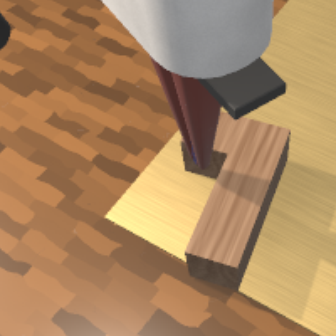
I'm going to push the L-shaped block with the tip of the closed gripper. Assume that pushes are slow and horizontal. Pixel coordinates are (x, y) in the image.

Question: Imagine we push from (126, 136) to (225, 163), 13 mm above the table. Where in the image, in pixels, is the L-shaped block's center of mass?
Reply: (234, 187)

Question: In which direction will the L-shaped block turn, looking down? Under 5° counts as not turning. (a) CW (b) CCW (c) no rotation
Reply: a
